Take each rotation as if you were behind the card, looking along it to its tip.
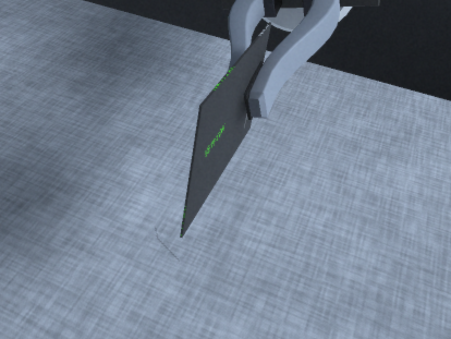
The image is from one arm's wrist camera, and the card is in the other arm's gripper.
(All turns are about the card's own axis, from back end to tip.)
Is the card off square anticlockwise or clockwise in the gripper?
anticlockwise
